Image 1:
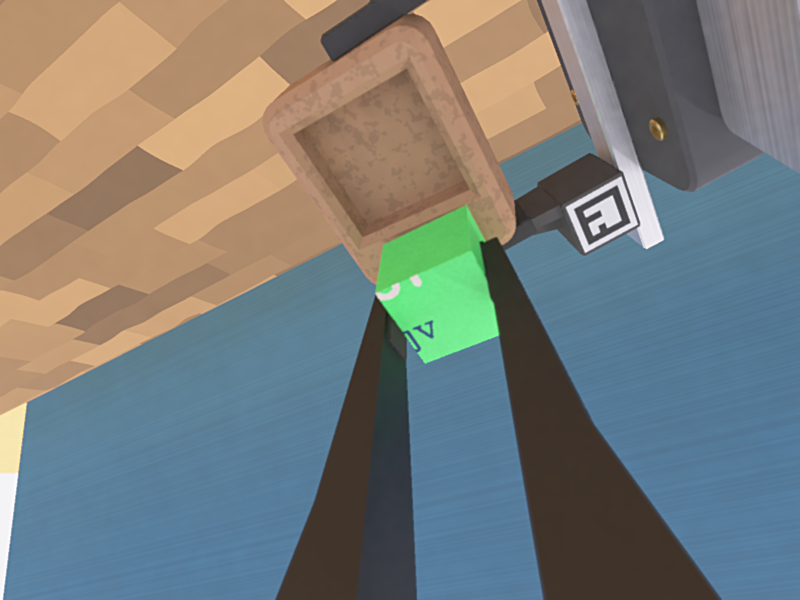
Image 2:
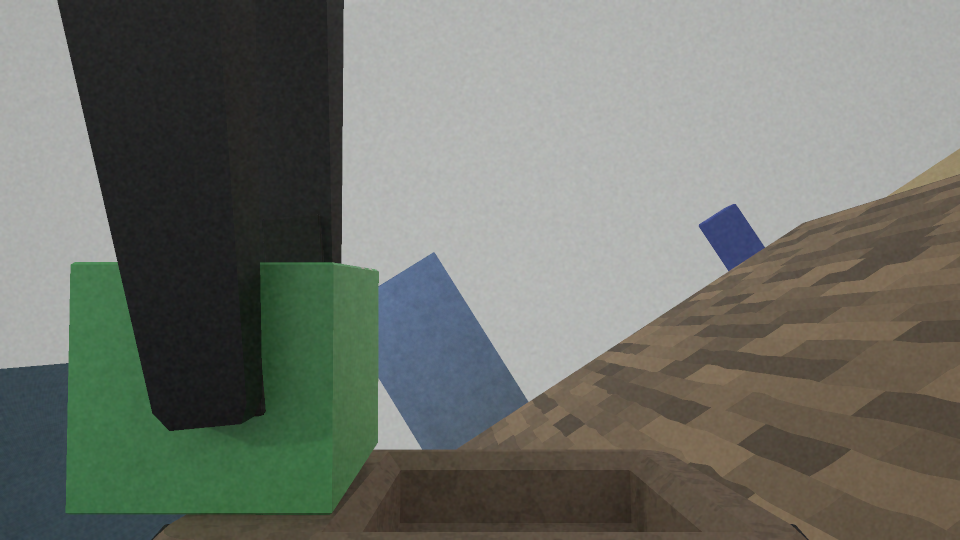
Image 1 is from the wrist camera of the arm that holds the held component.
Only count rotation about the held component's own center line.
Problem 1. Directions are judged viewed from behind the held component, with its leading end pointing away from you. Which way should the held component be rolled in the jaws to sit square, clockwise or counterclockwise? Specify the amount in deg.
0 deg

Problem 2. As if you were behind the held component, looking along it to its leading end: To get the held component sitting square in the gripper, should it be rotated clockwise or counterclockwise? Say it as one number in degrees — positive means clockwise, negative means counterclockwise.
0

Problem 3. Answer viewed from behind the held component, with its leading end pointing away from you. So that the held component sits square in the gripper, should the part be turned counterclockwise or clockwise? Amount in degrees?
0 deg
